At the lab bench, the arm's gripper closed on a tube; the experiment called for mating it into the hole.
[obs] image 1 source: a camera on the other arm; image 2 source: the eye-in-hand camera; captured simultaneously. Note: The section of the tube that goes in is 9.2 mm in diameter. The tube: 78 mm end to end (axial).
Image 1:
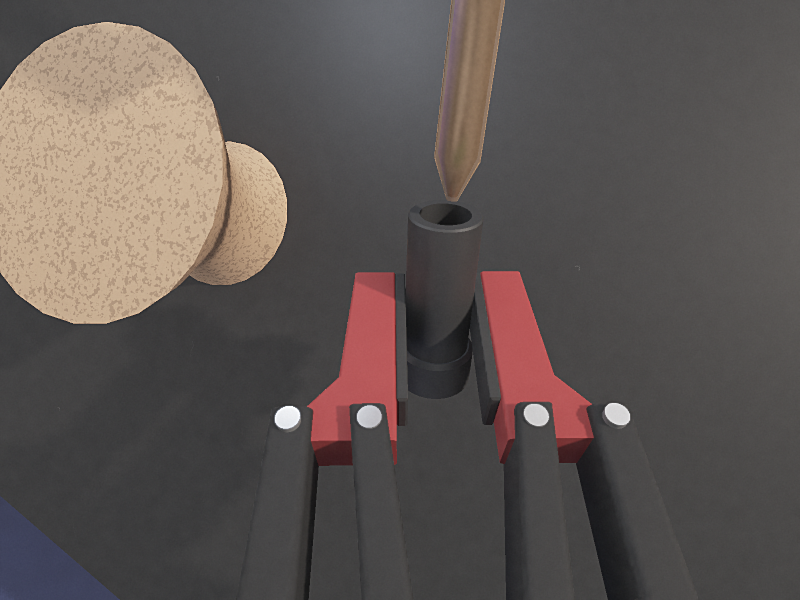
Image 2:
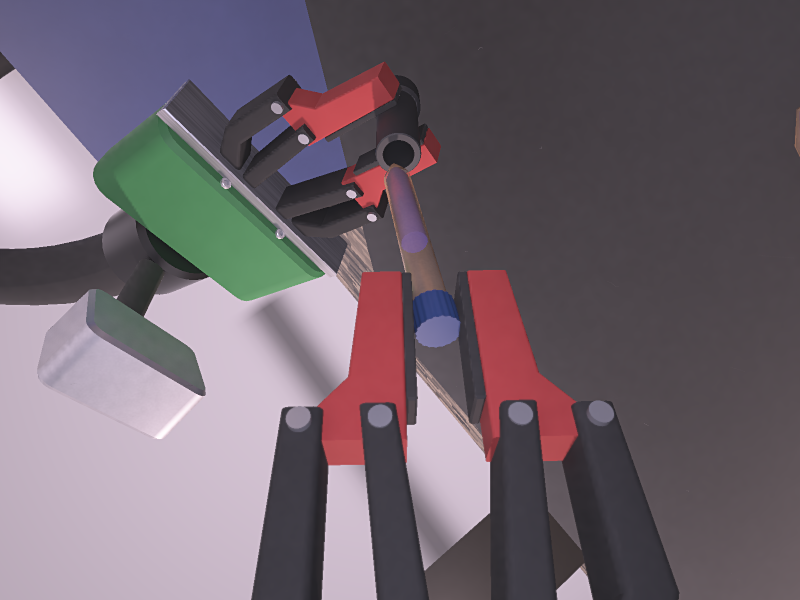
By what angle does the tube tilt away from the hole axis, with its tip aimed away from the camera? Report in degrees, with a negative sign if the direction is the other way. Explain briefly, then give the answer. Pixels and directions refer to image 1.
If it were straight, the tube would be seen about 68° from end-on
It's seen about 75° from end-on
Its back end leans 75 - 68 = 7° further from the camera, so its tip points nearer to the camera
=> -7
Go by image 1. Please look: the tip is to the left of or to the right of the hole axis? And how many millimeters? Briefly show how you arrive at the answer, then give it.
Tip at (451, 199), hole at (445, 213)
Gap along the axis ≈ 4.3 mm
Pushed straight in, it lands at (450, 219)
Its miss has a component of 4.9 px to the right
Scale that way ≈ 4.72 px/mm
Offset = 4.9 / 4.72 = 1.0 mm
=> right, 1.0 mm
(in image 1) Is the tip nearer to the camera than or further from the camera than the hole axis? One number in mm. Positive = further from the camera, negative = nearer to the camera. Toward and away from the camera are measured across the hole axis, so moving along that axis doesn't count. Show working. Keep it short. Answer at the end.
Image 1: tip at (451, 199), hole at (445, 213)
Image 2: tip at (393, 166), hole at (398, 154)
Let g be the gap along the axis, d the offset away from image 1's camera, and s the offset to the right in image 1
s ≈ 1.0 mm
In image 1 it looks 2.9 mm out along the axis: 0.91 g + 0.41 d = 2.9
In image 2 it looks -1.8 mm across the axis (right is positive): 0.91 d + 0.42 s = -1.8
Solving: g = 4.3 mm, d = -2.4 mm
=> -2.4
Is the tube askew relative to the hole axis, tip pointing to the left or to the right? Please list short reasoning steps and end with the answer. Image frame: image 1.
Tip at (451, 199)
30 mm back along its center line: (473, 33)
If it were straight, that would be at (465, 34)
The difference has a component of 7.9 px to the right
At about 5.8 px/mm, that's 7.9 / 5.8 = 1.4 mm
Its back end leans asin(1.4 / 30) = 3° that way, so its tip points to the left
=> left
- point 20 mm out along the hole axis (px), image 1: (453, 117)
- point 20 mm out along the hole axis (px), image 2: (399, 186)
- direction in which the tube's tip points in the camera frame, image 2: [-0.15, -0.70, 0.70]
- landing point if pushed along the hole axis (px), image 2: (393, 160)
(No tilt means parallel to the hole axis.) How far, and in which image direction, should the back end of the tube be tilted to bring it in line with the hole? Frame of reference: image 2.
7° to the left
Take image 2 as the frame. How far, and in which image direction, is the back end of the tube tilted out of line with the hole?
7° to the right
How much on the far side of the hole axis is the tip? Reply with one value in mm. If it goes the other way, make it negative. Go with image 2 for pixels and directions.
2.0
